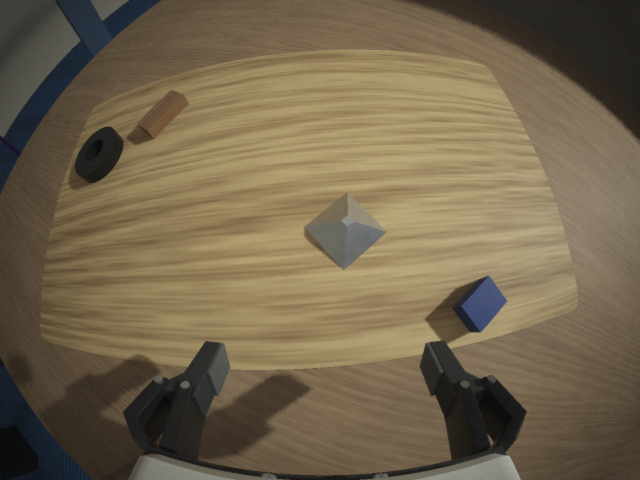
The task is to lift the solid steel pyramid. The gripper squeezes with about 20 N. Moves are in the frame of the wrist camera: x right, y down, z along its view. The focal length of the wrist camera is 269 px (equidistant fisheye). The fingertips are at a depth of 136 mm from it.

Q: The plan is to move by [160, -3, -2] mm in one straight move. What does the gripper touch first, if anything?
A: Nothing

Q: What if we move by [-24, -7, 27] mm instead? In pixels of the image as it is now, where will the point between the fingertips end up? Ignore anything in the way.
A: [286, 332]

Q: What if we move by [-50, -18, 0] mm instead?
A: [232, 326]

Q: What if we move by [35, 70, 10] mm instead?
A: [374, 437]

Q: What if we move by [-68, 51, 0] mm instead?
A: [217, 422]

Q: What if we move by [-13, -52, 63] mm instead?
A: [306, 257]

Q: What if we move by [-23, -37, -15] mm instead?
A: [275, 300]

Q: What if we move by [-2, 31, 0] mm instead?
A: [321, 405]
